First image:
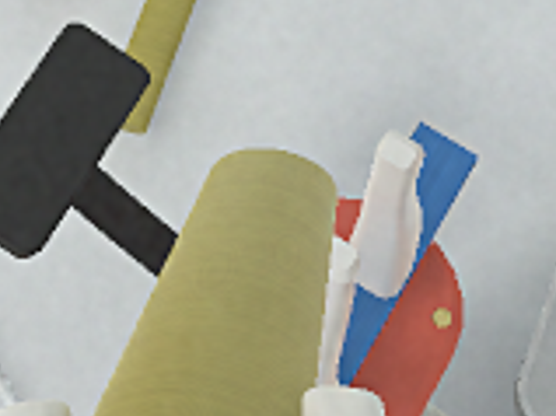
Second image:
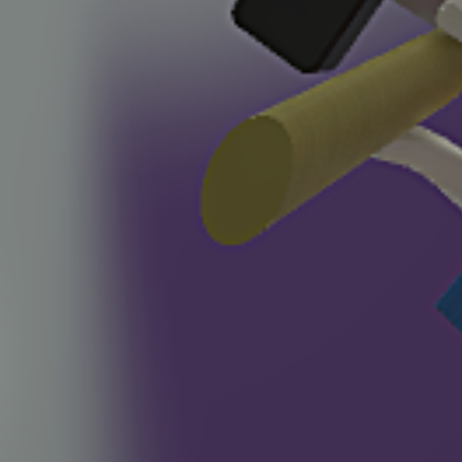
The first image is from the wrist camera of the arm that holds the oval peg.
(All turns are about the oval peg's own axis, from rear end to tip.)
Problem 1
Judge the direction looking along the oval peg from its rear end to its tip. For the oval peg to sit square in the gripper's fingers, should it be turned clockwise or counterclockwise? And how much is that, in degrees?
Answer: 9° counterclockwise

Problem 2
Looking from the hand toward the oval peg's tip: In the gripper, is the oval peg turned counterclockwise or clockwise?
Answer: clockwise

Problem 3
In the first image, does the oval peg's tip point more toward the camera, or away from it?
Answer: away

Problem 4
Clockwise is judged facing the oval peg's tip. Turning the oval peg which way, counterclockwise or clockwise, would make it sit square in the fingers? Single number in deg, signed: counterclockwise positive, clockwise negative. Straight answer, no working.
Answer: -9
